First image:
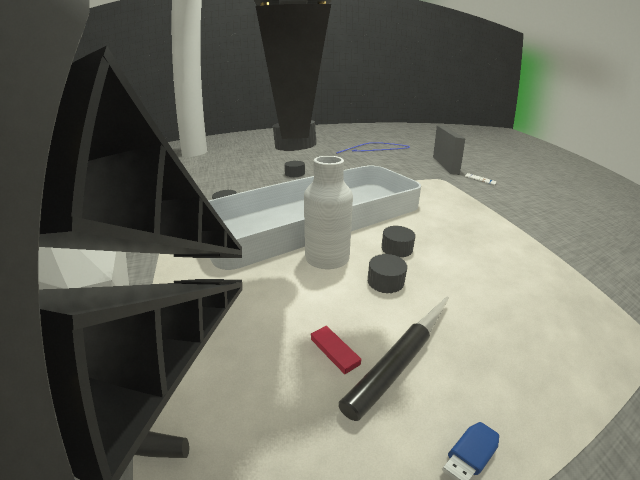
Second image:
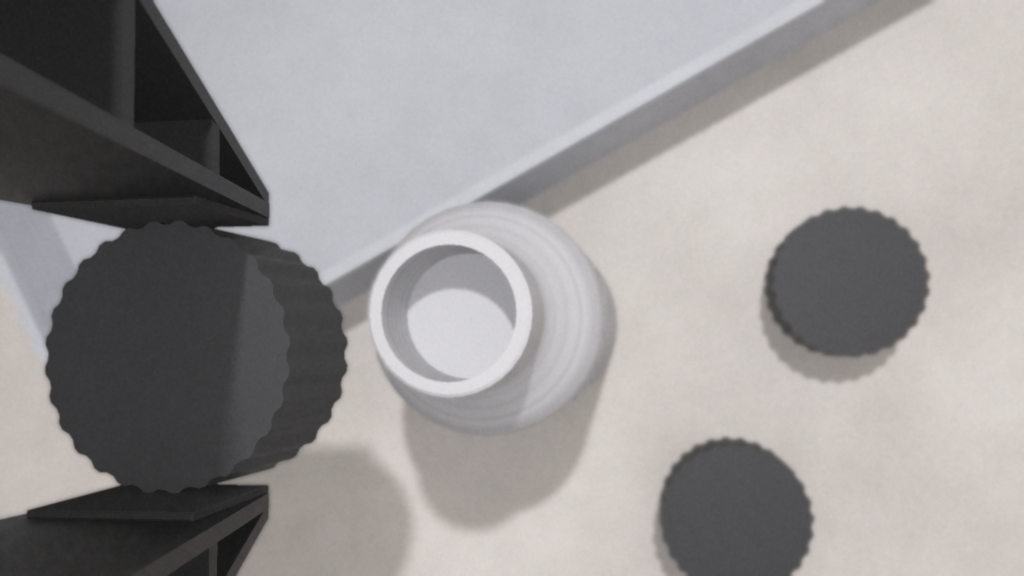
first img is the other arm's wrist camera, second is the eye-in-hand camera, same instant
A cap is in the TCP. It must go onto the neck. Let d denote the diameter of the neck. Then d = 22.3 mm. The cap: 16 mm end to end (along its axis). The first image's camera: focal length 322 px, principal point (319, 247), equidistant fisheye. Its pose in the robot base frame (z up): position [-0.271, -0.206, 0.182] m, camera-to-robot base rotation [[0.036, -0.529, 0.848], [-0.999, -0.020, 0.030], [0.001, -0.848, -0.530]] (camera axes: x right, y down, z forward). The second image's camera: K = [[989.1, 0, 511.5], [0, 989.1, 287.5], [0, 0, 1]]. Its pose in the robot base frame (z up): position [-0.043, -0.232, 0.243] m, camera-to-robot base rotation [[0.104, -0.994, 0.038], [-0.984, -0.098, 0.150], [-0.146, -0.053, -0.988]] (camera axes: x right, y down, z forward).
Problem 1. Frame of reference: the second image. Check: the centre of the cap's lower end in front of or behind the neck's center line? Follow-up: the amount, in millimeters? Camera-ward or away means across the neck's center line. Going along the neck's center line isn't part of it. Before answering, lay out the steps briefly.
The second image: leading end at (236, 354), neck at (448, 313)
The first image: leading end at (295, 145), neck at (328, 159)
Let g be the gap along the axis, d the offset away from the second image's camera, and s the offset downward in the second image
s ≈ 6.0 mm
In the second image it looks 25.0 mm out along the axis: 0.21 g + 0.97 d - 0.11 s = 25.0
In the first image it looks 9.9 mm out along the axis: 0.96 g - 0.02 d - 0.28 s = 9.9
Solving: g = 12.6 mm, d = 23.7 mm
Final answer: 23.7 mm behind
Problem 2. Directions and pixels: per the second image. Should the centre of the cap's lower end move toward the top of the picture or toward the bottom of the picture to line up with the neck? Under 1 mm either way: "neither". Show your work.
Leading end at (236, 354), neck at (448, 313)
Gap along the axis ≈ 12.6 mm
Pushed straight on, it lands at (275, 353)
Its miss has a component of 44.8 px toward the bottom of the picture
Scale that way ≈ 7.5 px/mm
Offset = 44.8 / 7.5 = 6.0 mm
Final answer: up
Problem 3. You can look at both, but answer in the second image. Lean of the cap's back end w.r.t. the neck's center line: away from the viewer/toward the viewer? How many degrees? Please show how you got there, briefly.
Leading end at (236, 354)
10 mm back along its center line: (193, 355)
If it were straight, that would be at (199, 356)
The difference has a component of 5.9 px away from the viewer
At about 8.37 px/mm, that's 5.9 / 8.37 = 0.7 mm
Its back end leans asin(0.7 / 10) = 4° that way, so its leading end points toward the viewer
Final answer: 4 deg away
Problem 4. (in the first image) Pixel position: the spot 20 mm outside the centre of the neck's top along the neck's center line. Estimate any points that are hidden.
(329, 133)
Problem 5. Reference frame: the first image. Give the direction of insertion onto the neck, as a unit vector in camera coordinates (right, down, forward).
[0.00, 0.85, 0.53]
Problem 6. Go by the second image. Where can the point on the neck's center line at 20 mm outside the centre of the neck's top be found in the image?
(410, 308)
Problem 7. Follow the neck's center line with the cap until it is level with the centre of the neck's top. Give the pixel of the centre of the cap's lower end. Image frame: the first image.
(296, 162)
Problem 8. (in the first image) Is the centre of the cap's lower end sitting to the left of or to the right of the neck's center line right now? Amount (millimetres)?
23.5 mm left
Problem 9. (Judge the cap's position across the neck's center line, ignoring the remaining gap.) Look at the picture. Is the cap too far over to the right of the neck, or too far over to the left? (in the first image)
left
